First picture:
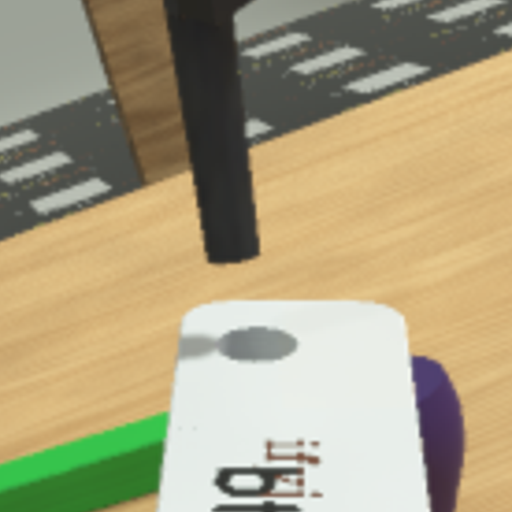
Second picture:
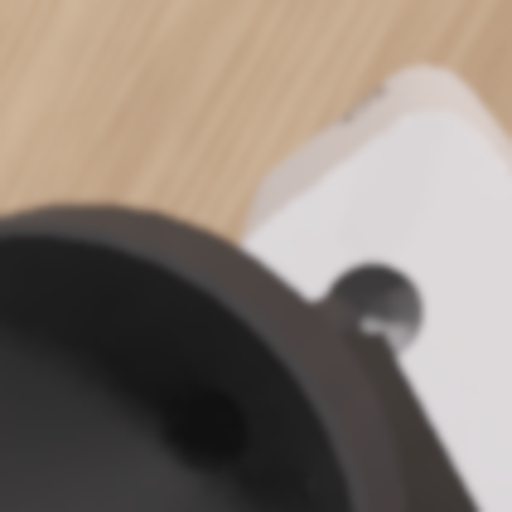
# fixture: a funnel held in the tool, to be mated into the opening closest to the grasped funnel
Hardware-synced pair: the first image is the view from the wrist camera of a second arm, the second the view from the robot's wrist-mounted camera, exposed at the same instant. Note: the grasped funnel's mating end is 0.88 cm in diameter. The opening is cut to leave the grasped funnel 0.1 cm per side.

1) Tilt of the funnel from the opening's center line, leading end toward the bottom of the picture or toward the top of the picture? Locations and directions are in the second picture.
Down

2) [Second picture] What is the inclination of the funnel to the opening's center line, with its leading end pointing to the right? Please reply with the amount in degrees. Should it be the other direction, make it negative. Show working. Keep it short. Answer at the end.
Leading end at [328, 330]
50 mm back along its center line: [180, 448]
If it were straight, that would be at [316, 496]
The difference has a component of 137.1 px to the left
At about 13.02 px/mm, that's 137.1 / 13.02 = 10.5 mm
Its back end leans asin(10.5 / 50) = 12° that way, so its leading end points to the right
=> 12

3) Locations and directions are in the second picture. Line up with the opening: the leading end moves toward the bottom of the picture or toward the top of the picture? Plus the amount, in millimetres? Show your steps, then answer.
Leading end at [328, 330], opening at [372, 312]
Gap along the axis ≈ 10.6 mm
Pushed straight in, it lands at [330, 304]
Its miss has a component of 7.0 px toward the top of the picture
Scale that way ≈ 9.52 px/mm
Offset = 7.0 / 9.52 = 0.7 mm
=> 0.7 mm down
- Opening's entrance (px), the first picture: [256, 344]
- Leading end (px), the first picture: [233, 257]
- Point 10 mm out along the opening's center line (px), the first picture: [255, 272]
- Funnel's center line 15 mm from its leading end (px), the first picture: [216, 138]
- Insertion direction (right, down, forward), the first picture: [0.00, 0.83, 0.55]
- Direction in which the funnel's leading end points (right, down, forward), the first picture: [0.13, 0.91, 0.39]
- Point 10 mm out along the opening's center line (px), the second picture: [372, 337]
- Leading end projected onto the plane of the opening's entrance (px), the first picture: [235, 333]

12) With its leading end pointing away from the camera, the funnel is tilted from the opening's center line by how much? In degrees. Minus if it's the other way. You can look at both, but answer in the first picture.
-11

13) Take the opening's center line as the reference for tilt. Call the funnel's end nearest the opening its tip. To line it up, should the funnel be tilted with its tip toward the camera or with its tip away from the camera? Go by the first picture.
Tilt it 11° with its tip away from the camera.
